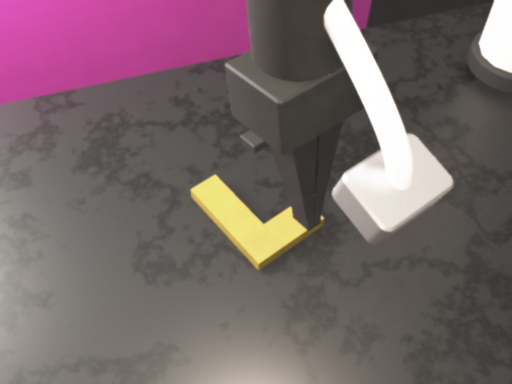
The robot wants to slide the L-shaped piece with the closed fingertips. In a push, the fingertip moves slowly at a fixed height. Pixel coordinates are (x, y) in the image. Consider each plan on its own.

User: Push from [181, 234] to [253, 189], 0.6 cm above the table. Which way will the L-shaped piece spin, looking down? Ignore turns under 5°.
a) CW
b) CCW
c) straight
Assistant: a

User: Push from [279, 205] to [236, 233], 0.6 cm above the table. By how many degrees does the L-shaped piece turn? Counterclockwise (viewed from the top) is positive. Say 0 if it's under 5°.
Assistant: 0

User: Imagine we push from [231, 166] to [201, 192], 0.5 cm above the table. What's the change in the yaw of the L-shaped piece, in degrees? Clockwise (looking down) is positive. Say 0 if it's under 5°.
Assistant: -20

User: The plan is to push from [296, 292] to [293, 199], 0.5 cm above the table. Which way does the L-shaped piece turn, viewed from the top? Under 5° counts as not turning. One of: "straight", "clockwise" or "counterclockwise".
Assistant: counterclockwise

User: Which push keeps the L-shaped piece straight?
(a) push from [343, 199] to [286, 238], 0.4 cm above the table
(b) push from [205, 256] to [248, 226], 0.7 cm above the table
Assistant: (b)

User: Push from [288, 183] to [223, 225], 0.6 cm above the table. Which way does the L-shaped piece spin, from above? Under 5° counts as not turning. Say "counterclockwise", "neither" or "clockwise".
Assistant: counterclockwise

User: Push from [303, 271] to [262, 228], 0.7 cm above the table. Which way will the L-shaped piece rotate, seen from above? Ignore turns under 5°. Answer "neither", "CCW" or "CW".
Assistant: neither

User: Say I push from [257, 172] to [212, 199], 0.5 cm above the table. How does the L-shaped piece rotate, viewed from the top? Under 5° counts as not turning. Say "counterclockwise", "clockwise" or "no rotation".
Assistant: counterclockwise

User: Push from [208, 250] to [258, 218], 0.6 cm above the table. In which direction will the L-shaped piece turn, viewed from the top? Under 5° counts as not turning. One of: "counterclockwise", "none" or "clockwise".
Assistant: none

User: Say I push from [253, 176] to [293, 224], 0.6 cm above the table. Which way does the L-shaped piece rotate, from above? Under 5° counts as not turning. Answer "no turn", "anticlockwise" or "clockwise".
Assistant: clockwise

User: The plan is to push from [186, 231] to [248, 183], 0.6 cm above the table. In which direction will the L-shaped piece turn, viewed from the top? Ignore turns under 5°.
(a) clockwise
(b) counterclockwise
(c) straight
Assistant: a
